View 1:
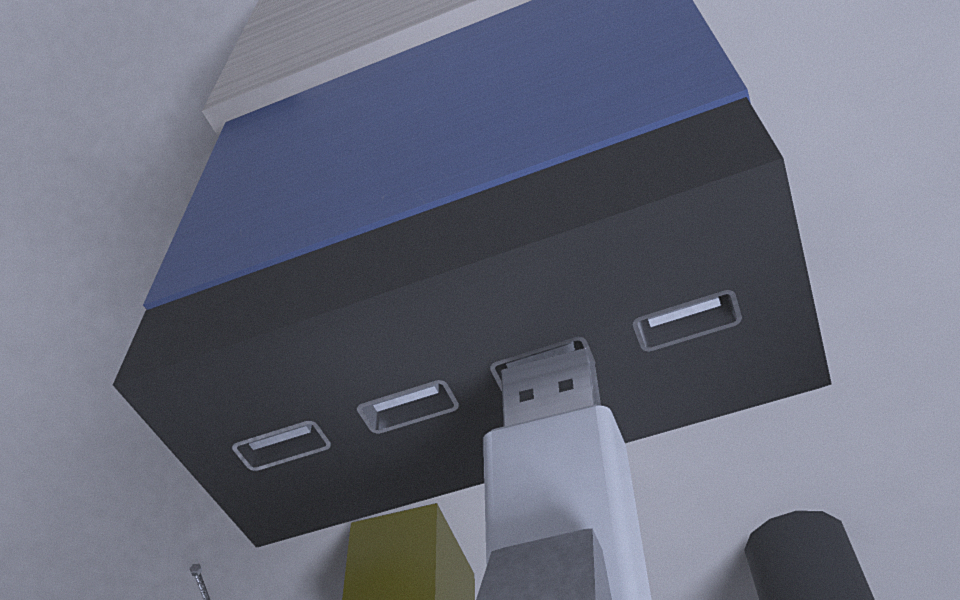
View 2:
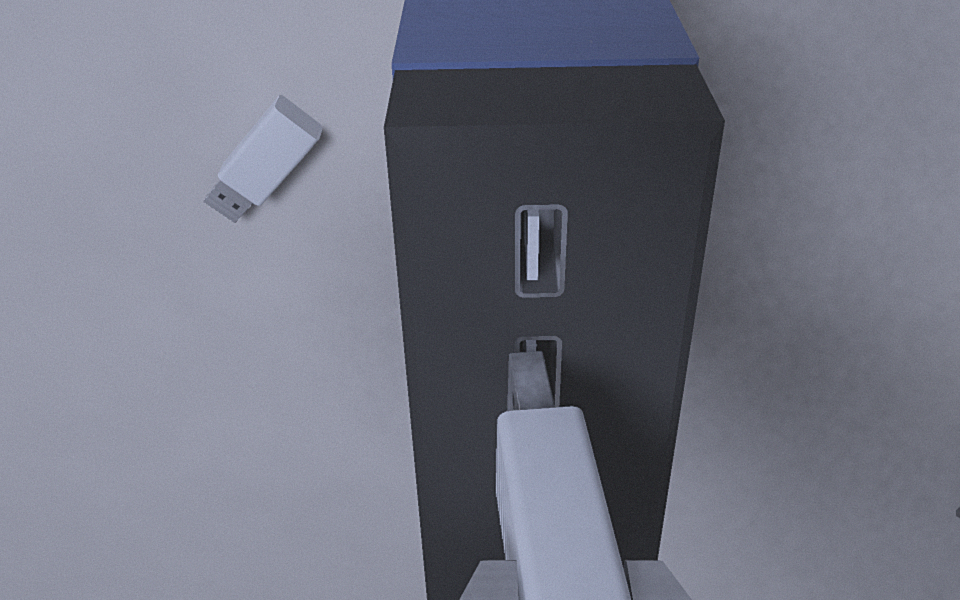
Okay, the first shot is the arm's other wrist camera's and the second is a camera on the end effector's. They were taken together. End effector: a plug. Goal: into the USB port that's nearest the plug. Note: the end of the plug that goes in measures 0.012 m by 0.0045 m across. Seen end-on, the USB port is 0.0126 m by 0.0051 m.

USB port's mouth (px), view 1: (542, 365)
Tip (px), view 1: (548, 368)
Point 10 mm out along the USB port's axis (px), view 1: (548, 416)
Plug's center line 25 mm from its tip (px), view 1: (563, 531)
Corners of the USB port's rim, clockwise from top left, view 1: (493, 366), (580, 339), (591, 365), (506, 391)
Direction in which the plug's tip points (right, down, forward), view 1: [-0.02, -0.69, 0.72]
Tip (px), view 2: (524, 383)
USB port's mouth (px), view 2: (537, 374)
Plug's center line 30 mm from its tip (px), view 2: (561, 573)
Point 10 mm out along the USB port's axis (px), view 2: (541, 425)
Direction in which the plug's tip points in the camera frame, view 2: [-0.10, -0.63, 0.77]
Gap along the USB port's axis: 3 mm
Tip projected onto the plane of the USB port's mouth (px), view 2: (523, 368)
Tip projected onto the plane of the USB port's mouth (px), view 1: (546, 352)
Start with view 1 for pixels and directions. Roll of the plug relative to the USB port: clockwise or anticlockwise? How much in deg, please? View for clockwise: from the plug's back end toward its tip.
Clockwise, 1 deg
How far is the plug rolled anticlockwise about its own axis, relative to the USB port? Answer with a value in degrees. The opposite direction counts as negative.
-1
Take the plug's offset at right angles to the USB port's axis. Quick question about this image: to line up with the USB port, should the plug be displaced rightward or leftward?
It should be displaced leftward.
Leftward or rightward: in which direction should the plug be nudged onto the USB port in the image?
Leftward
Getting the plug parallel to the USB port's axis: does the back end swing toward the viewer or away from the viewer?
Toward
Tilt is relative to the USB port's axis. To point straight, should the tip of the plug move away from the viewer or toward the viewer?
away
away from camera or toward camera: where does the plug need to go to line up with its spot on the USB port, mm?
away from camera, 2 mm
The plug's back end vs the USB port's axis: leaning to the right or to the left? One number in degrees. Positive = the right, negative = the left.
-1
